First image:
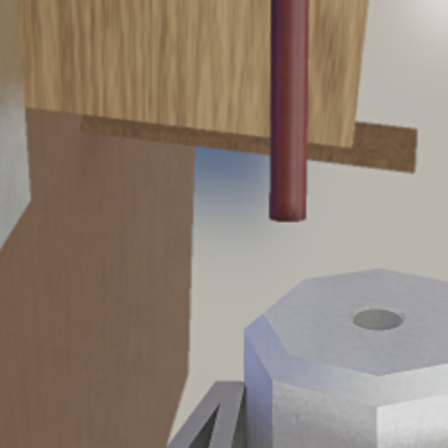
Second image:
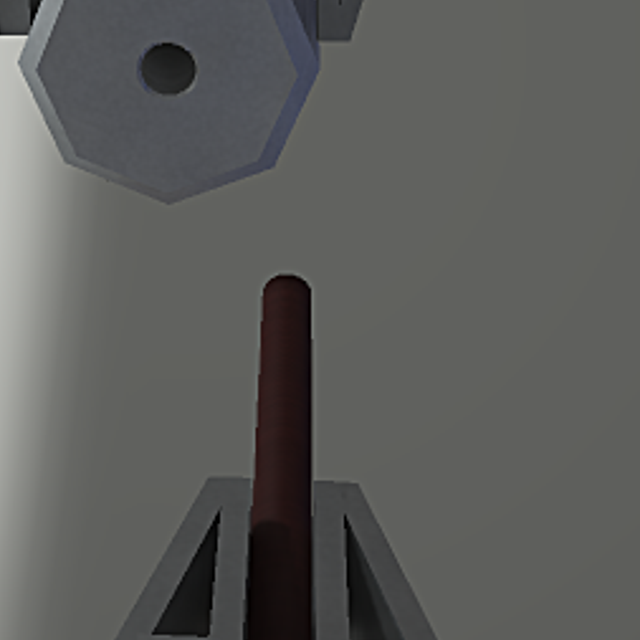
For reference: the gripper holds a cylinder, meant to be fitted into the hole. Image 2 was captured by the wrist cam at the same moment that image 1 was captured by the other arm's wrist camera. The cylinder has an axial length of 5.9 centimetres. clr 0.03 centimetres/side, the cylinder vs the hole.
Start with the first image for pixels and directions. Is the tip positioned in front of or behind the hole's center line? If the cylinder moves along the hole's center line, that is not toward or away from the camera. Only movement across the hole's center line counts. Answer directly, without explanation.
Behind
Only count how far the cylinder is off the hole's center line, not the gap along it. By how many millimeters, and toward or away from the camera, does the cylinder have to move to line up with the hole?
25 mm toward the camera.
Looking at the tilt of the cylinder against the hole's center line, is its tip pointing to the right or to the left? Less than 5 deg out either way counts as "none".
none
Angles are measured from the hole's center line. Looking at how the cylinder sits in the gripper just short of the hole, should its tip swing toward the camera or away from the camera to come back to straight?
Its tip should swing 8° away from the camera.
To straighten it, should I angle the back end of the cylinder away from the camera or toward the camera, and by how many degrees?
Toward the camera, 8 degrees
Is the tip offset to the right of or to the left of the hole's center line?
Left
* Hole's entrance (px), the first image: (377, 317)
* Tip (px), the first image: (287, 218)
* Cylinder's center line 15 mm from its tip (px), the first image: (288, 113)
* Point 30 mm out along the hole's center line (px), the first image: (381, 71)
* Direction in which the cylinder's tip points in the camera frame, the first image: [-0.02, 0.99, 0.12]
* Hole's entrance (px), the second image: (168, 70)
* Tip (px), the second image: (287, 294)
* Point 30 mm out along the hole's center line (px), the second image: (138, 184)
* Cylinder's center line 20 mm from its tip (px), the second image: (284, 416)
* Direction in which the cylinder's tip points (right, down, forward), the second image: [0.07, -0.44, 0.90]
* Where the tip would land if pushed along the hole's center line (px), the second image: (287, 282)
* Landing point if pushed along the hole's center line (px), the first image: (287, 235)
